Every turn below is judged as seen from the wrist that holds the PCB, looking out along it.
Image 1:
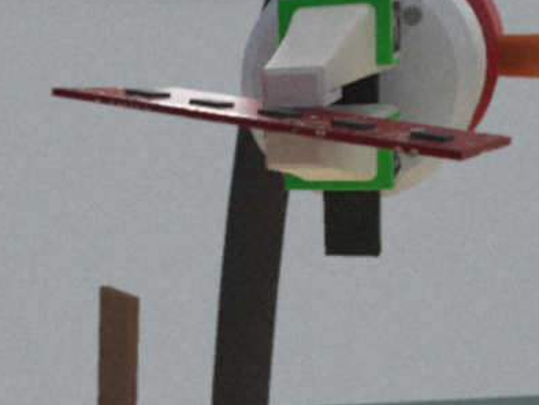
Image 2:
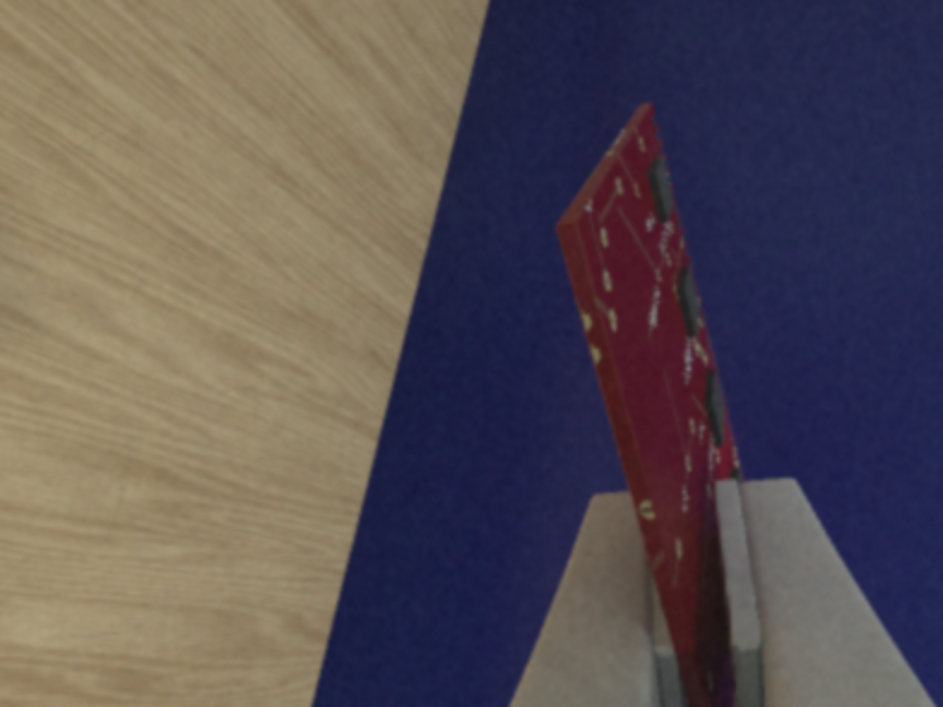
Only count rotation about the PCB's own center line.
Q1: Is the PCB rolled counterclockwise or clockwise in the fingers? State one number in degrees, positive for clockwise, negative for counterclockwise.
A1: -9
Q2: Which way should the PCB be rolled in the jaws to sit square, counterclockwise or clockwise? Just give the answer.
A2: Clockwise
